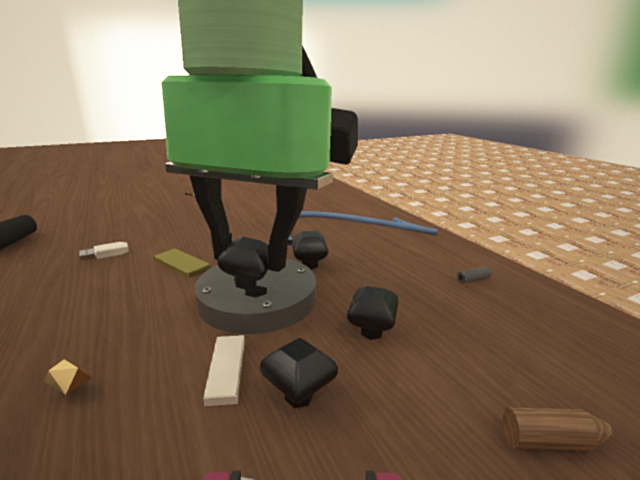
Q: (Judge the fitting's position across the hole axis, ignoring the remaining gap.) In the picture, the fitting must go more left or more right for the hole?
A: More right
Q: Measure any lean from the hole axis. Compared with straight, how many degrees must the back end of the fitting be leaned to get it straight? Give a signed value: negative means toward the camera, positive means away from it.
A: +5.0°
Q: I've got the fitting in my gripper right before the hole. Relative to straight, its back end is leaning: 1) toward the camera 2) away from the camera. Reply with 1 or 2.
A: 1
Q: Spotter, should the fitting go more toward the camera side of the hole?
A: No
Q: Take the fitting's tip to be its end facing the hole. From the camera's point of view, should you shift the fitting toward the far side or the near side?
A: The far side
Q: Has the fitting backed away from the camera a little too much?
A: No
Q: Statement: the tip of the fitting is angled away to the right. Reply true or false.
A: false
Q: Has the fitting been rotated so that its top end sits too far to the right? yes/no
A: yes
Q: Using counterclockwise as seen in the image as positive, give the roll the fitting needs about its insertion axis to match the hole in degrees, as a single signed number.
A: -12.6
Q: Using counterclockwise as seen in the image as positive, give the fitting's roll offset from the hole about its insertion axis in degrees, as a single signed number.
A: 12.6
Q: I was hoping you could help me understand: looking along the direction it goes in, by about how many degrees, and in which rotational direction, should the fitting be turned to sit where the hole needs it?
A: 12.6° clockwise
